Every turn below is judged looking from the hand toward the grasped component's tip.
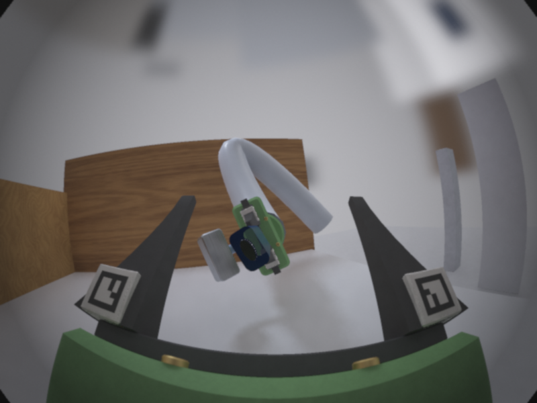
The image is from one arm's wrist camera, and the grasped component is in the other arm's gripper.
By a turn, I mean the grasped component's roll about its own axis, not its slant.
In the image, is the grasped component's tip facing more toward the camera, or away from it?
toward
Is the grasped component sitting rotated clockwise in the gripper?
yes
